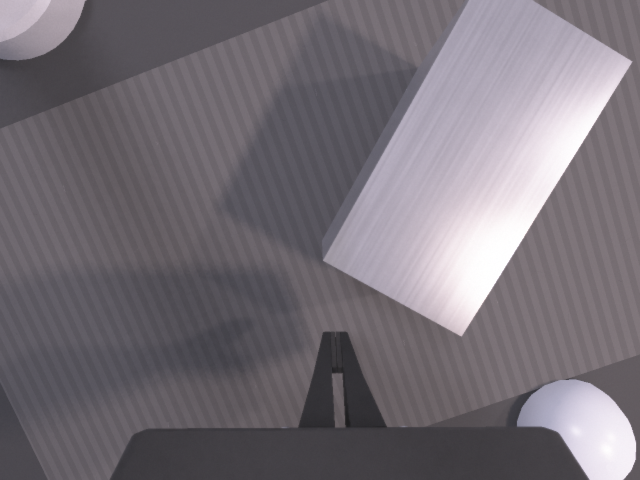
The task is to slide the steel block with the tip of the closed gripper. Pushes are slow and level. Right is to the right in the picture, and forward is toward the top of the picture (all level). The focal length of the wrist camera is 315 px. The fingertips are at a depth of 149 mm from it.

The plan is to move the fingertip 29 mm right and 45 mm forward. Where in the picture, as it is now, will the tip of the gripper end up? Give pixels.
(398, 239)

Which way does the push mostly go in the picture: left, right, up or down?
up

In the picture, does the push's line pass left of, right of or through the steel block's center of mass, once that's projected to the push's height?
Through it

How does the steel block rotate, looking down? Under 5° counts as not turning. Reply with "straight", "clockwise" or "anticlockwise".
straight

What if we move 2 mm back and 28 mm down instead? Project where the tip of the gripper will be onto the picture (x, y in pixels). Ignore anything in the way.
(332, 318)
